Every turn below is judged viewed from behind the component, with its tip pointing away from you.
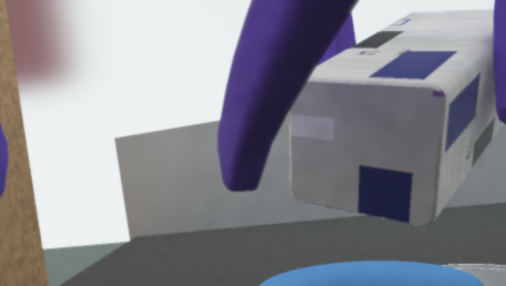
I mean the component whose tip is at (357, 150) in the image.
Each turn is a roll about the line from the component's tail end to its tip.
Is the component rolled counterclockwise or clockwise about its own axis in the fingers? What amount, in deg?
counterclockwise, 14.3°

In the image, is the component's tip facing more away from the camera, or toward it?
toward
